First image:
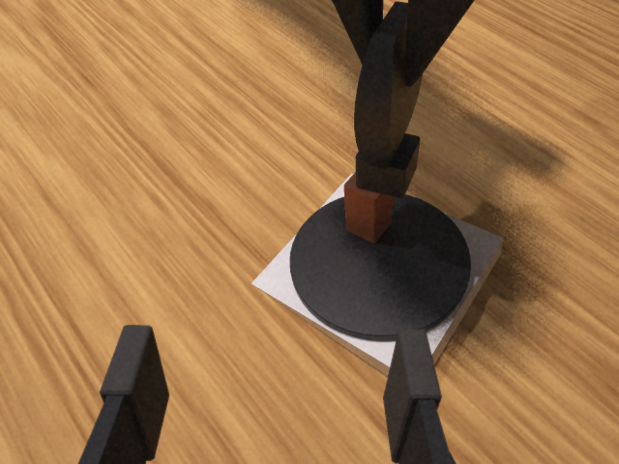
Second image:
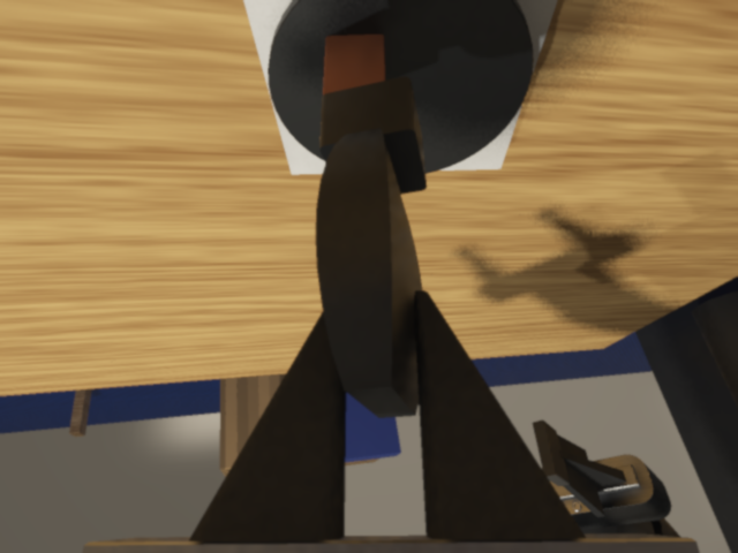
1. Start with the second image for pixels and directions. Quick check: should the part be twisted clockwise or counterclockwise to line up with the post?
clockwise

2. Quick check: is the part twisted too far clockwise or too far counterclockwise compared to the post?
counterclockwise

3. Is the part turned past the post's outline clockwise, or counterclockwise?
counterclockwise

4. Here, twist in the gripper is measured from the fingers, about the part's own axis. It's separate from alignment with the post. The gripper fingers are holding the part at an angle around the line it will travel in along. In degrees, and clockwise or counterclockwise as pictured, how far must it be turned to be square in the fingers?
12 degrees, clockwise

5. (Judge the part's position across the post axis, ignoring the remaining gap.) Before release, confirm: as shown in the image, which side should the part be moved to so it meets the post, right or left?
Left

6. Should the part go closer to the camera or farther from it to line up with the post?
Farther

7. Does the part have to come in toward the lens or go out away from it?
out
